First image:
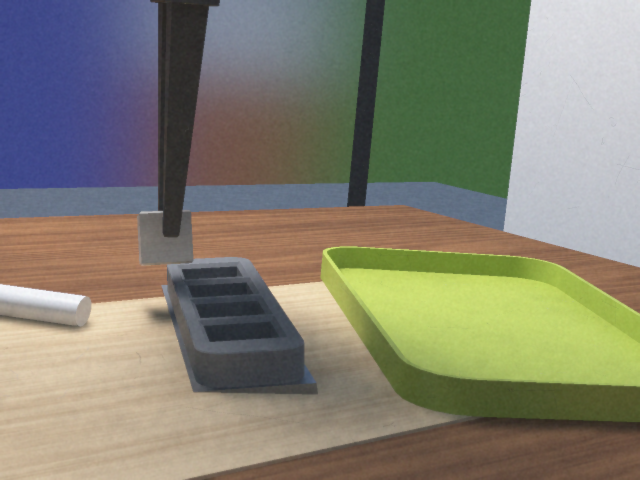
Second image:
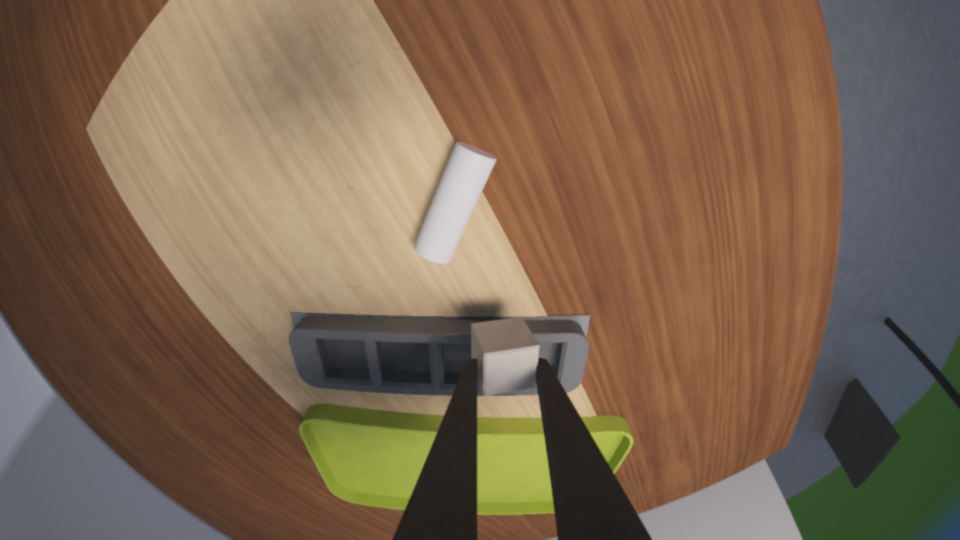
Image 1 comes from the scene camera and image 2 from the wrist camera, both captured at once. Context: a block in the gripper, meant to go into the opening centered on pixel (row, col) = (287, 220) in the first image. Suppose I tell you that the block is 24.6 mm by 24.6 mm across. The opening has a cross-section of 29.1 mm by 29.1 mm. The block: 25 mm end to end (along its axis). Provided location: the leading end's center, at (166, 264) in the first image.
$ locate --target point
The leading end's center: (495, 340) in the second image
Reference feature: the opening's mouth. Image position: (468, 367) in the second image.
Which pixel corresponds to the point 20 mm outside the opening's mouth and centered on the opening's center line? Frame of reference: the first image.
(219, 246)
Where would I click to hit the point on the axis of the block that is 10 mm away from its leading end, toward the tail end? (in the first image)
(165, 243)
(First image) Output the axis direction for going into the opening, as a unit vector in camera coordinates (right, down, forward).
[0.01, 0.98, 0.20]
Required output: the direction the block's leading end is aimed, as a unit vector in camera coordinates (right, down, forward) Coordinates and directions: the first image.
[0.05, 1.00, -0.02]
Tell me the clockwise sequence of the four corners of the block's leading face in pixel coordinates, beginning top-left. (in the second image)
(472, 323), (519, 317), (516, 355), (472, 361)
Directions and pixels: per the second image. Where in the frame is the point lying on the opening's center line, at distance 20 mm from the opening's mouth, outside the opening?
(468, 392)
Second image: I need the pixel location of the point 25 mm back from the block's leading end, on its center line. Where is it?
(511, 372)
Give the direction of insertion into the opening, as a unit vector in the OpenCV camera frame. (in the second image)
[-0.01, -0.41, 0.91]
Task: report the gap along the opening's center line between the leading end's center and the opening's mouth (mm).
9.6 mm
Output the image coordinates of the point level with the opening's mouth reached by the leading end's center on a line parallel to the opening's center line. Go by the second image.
(494, 329)
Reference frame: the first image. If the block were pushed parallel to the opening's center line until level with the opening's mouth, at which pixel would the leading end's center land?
(166, 283)
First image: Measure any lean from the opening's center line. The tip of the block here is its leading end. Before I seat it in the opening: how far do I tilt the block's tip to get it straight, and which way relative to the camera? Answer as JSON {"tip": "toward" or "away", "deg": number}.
{"tip": "away", "deg": 13}
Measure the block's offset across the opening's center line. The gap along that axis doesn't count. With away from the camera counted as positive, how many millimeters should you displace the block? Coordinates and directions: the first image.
-11.2 mm
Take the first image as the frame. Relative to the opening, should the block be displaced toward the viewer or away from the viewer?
Toward the viewer
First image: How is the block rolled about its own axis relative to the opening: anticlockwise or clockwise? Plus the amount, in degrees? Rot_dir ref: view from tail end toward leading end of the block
0°
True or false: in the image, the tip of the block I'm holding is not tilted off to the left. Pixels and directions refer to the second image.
False
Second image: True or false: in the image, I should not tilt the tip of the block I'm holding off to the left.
True
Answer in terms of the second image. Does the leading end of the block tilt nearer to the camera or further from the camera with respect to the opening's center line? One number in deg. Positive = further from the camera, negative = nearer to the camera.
0
